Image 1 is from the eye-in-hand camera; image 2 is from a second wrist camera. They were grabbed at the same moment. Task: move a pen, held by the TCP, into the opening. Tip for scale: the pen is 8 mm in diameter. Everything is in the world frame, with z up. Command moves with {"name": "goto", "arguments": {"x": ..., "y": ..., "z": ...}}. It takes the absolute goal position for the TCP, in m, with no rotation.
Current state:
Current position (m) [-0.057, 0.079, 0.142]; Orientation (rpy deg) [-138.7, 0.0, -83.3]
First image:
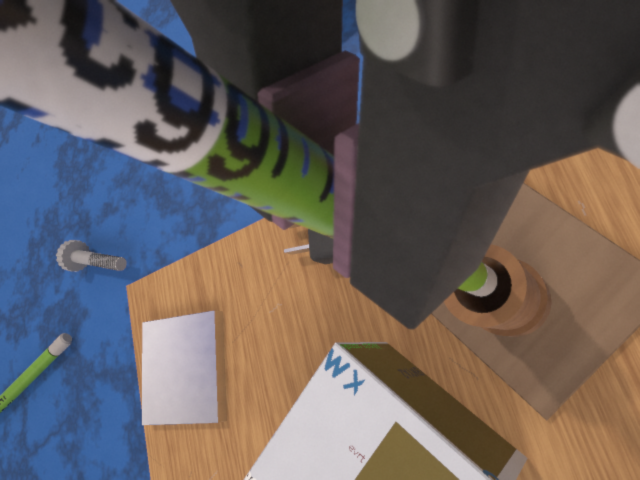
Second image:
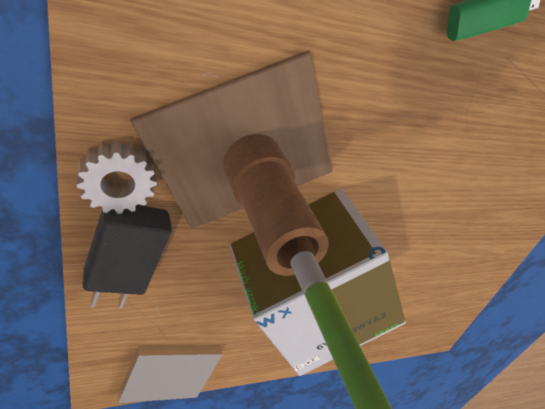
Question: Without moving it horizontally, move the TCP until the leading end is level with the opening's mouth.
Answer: {"name": "goto", "arguments": {"x": -0.057, "y": 0.079, "z": 0.139}}
